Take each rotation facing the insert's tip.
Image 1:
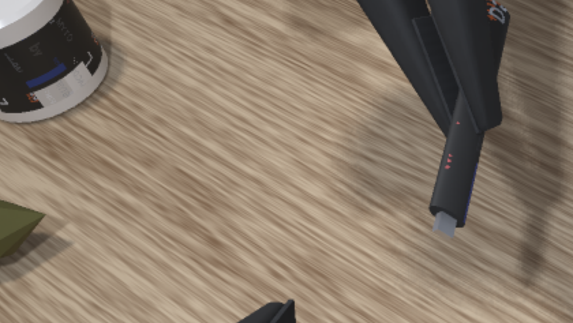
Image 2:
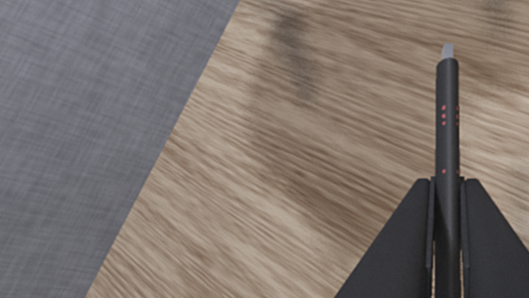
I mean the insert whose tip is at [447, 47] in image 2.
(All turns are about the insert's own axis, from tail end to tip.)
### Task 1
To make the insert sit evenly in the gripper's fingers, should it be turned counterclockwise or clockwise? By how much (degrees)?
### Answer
10 deg clockwise

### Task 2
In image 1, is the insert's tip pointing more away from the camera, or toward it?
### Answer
Toward
